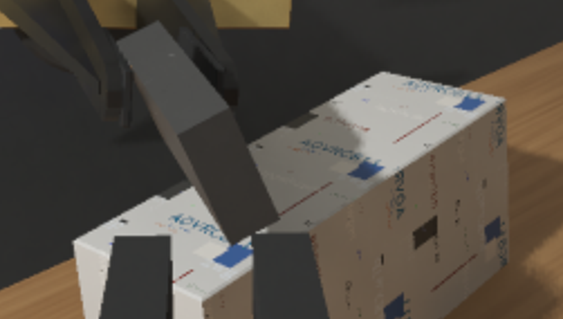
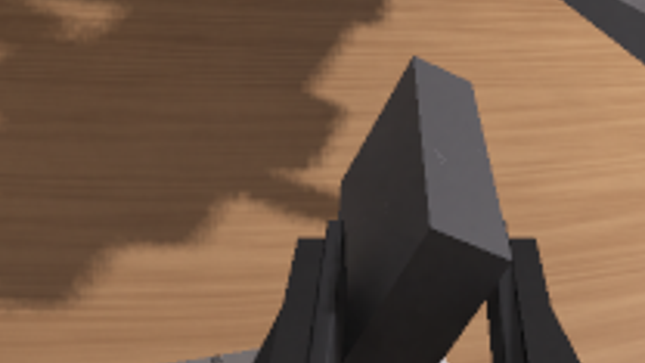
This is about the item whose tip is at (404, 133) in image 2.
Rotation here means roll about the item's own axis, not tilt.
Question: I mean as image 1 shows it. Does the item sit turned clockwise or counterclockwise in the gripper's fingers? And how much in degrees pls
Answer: Counterclockwise, 28°
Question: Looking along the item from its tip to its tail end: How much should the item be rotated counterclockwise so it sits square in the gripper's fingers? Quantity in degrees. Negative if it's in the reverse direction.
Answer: -28
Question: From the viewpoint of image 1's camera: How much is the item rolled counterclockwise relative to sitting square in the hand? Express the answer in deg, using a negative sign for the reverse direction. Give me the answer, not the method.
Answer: 28
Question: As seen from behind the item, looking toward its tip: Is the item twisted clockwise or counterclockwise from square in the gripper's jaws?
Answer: Clockwise
